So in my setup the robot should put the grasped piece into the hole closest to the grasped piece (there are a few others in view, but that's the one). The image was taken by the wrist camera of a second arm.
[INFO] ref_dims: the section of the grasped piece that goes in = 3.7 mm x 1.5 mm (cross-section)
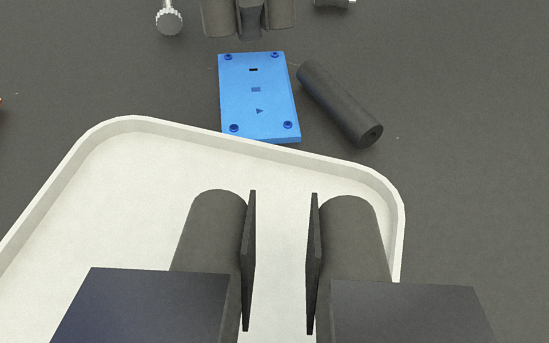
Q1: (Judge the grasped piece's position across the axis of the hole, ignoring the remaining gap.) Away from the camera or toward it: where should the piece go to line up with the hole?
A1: Away from it

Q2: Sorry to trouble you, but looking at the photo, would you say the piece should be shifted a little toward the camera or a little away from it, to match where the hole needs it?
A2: away

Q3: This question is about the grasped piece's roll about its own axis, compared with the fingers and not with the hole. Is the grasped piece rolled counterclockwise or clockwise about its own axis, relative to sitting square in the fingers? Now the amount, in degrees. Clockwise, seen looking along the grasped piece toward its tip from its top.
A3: Can't tell exactly from this view: probably between 5° clockwise and 44° counterclockwise. I'd look again from closer, or from another side.

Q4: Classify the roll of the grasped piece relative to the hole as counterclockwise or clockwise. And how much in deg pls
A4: Can't tell exactly from this view: probably between 5° clockwise and 45° counterclockwise. A closer look or another angle would help.

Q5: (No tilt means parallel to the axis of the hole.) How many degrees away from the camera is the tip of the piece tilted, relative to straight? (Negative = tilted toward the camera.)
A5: 13°

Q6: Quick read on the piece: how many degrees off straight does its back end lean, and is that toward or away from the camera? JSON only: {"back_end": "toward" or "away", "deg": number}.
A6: {"back_end": "toward", "deg": 13}
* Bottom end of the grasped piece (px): (249, 40)
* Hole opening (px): (253, 69)
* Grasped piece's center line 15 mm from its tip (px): (249, 16)
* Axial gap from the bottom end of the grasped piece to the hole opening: 18 mm
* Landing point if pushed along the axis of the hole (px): (250, 71)
